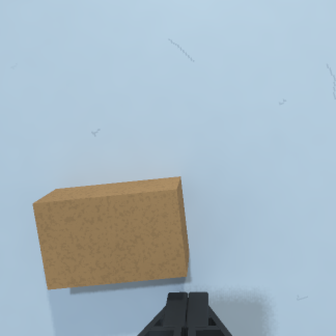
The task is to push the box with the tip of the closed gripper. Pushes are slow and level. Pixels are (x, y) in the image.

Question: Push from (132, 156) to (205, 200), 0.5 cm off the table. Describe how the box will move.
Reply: It slides, and turns clockwise by about 20° (seen from above).
